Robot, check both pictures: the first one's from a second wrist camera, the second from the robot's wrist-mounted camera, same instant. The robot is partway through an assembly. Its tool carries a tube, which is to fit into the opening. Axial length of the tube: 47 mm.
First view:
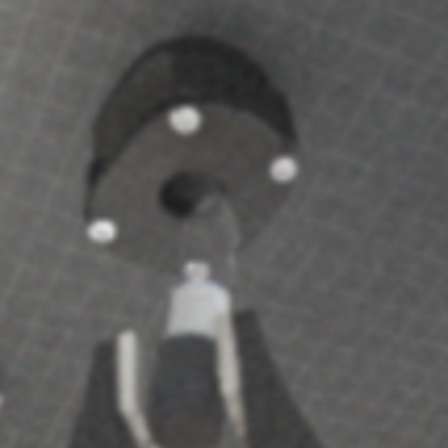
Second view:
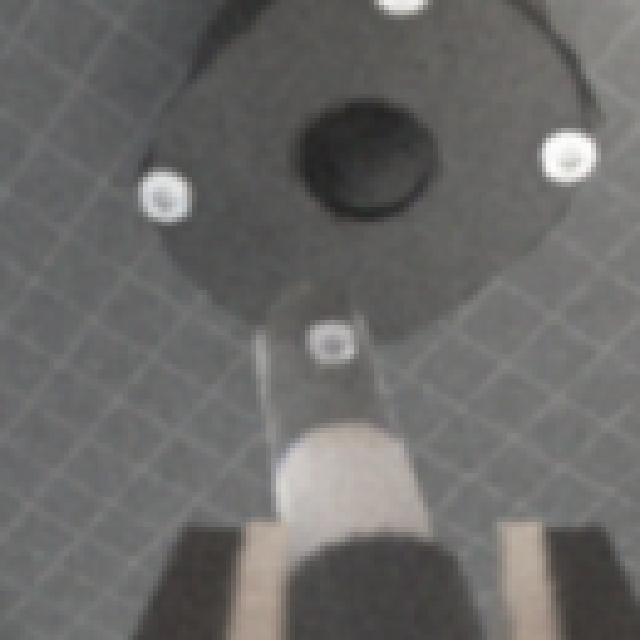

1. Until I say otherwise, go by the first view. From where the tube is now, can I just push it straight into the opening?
No. Tilt the tube's rear end 10° right and 3° closer to the camera, pivoting on its tip. Shift the tube 4 mm left and 7 mm farther from the camera. Then slide it straight in.
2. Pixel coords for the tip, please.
(215, 196)
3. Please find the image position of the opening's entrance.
(191, 199)
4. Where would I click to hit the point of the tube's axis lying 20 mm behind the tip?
(203, 284)
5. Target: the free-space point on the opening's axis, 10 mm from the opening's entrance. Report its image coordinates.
(195, 235)
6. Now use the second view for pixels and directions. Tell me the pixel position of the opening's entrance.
(364, 168)
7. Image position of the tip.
(300, 291)
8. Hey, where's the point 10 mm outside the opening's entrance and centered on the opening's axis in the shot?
(361, 226)
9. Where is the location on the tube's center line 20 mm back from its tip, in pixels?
(335, 447)
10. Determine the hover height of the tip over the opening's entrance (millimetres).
9
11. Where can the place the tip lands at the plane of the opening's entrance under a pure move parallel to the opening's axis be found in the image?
(308, 235)
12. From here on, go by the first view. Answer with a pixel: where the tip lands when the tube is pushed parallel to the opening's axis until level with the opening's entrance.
(210, 164)
